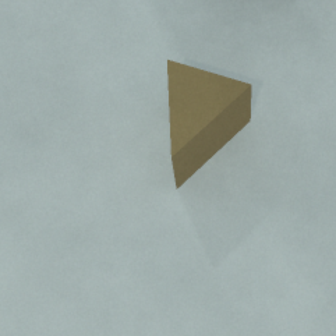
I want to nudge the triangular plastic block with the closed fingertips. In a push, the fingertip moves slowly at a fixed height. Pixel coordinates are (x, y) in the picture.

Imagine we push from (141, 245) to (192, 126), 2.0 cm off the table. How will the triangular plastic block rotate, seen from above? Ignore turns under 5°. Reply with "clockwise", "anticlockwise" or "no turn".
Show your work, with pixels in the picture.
In the picture, it goes mostly up.
The center of mass is at (198, 117).
The push's line passes through the center of mass.
Pushing up, through the center of mass, slides it with almost no turn.
Answer: no turn
